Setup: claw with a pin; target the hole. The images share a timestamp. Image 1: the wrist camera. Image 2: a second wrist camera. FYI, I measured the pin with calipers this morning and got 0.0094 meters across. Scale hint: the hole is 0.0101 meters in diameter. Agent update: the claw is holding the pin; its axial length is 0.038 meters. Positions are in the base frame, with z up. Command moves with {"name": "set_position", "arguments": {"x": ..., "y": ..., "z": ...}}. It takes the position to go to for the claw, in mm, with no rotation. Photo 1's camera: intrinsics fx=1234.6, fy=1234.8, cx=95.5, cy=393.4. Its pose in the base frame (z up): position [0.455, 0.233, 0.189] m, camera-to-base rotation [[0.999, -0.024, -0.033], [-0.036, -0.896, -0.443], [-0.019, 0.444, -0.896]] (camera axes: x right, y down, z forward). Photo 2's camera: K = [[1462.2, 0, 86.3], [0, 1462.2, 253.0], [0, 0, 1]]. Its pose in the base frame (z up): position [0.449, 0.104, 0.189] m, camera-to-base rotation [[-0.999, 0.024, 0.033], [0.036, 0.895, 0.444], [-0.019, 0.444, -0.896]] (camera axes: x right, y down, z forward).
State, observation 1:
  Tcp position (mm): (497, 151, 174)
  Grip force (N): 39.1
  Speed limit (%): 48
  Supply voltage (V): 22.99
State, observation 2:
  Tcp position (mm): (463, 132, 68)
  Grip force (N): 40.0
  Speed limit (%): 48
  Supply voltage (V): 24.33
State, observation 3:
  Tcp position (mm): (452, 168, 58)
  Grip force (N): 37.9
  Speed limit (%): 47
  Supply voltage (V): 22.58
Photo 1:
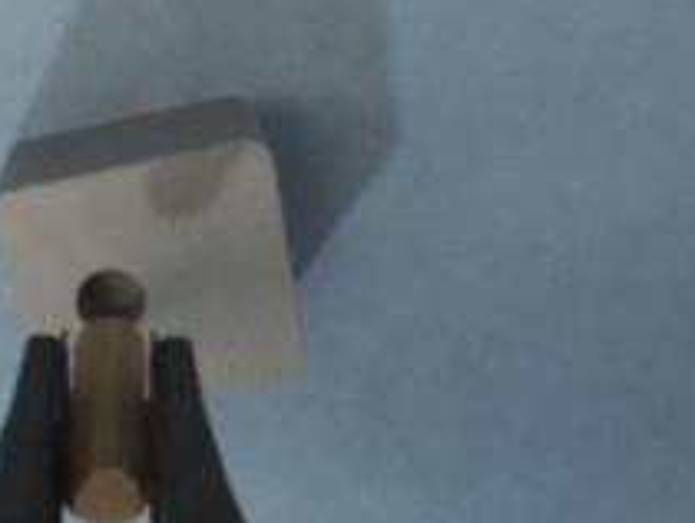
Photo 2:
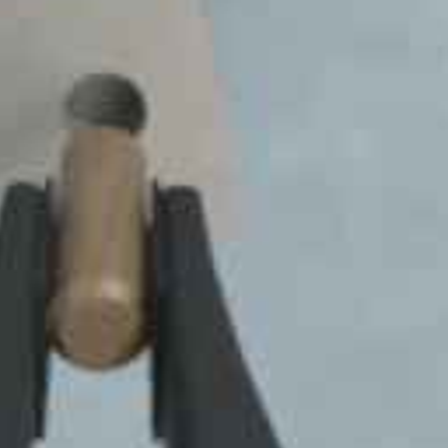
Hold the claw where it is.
{"name": "set_position", "arguments": {"x": 452, "y": 168, "z": 58}}
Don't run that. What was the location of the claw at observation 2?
(463, 132, 68)
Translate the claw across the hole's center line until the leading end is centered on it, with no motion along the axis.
{"name": "set_position", "arguments": {"x": 452, "y": 168, "z": 58}}
